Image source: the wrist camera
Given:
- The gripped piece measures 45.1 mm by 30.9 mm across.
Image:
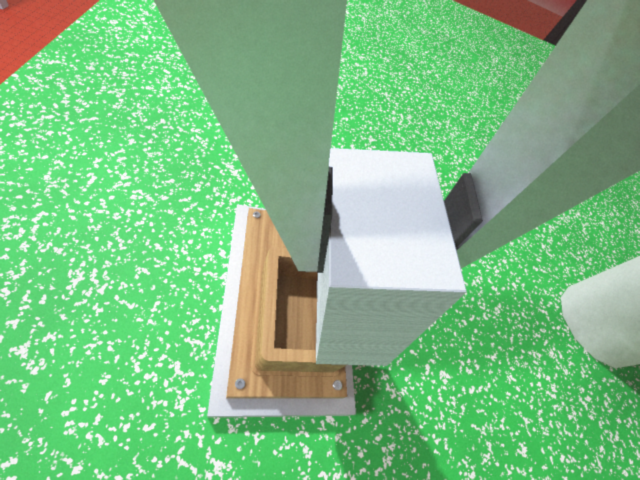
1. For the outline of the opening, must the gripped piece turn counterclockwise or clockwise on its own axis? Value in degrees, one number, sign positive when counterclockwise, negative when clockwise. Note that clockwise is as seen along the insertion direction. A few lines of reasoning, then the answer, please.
Across its tip, its midline runs from (316,313) to (382,315)
Matched to the opening, that would run from (316,315) to (382,314)
So it's rolled about 3° clockwise
Answer: 3
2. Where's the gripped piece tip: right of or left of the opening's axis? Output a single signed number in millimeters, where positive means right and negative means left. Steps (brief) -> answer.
Tip at (349,314), opening at (309,301)
Gap along the axis ≈ 12.0 mm
Pushed straight in, it lands at (340,322)
Its miss has a component of 31.5 px right
Scale that way ≈ 1.9 px/mm
Offset = 31.5 / 1.9 = 16.6 mm
Answer: 16.6
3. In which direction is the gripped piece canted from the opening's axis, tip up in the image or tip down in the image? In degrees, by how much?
0 degrees
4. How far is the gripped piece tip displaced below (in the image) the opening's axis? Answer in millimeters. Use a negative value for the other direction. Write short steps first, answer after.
Tip at (349,314), opening at (309,301)
Gap along the axis ≈ 12.0 mm
Pushed straight in, it lands at (340,322)
Its miss has a component of 17.9 px down in the image
Scale that way ≈ 1.91 px/mm
Offset = 17.9 / 1.91 = 9.4 mm
Answer: 9.4
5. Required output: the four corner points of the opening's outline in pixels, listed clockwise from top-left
(278,255), (338,263), (343,351), (273,348)
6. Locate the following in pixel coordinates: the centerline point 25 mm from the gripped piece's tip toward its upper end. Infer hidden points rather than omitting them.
(357,293)
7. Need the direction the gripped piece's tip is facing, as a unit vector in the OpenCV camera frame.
[-0.05, 0.54, 0.84]
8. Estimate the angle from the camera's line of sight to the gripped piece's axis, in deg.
21
